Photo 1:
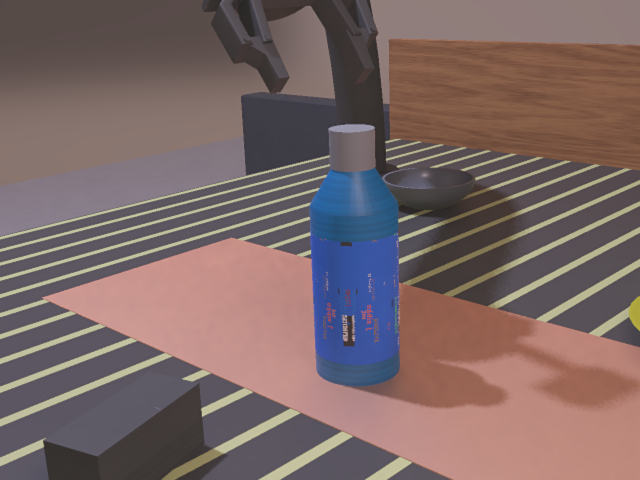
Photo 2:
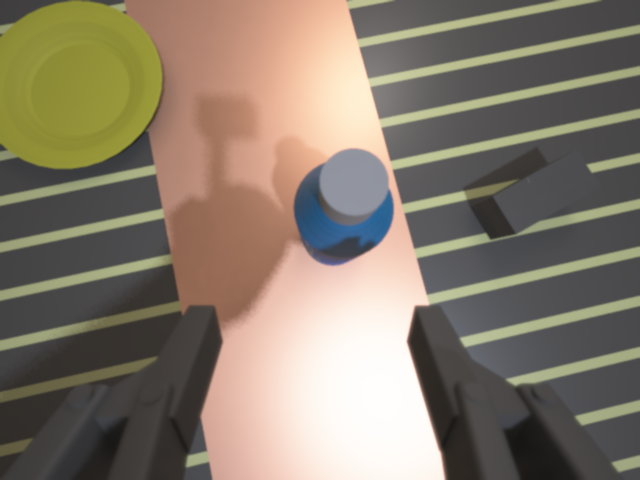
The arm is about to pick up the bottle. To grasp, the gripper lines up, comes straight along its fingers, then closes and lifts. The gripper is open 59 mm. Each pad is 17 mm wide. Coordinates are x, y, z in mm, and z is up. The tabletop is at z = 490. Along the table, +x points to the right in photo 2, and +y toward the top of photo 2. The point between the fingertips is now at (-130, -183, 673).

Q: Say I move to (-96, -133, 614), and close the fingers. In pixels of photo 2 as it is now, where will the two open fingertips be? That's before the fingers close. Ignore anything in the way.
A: (324, 206) and (439, 207)

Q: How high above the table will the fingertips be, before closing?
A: 124 mm

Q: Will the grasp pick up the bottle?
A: No
